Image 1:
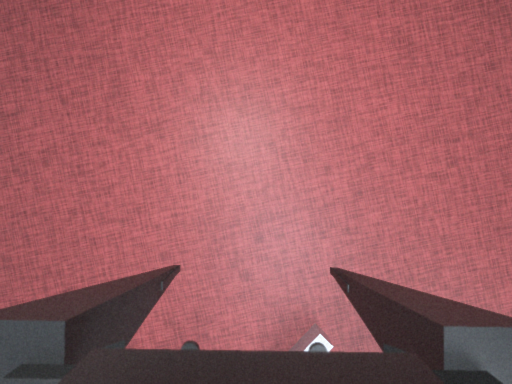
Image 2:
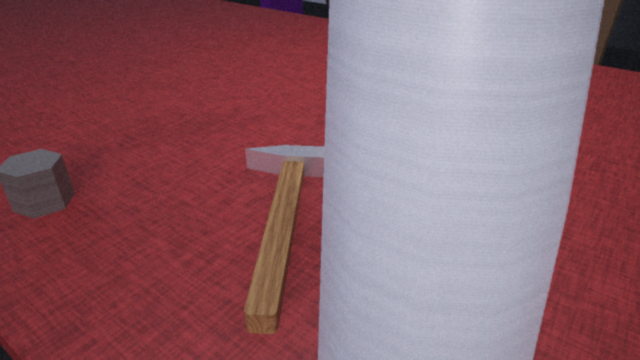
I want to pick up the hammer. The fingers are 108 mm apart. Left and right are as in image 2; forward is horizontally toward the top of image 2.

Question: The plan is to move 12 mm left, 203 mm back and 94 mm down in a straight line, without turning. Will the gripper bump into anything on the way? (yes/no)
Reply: no
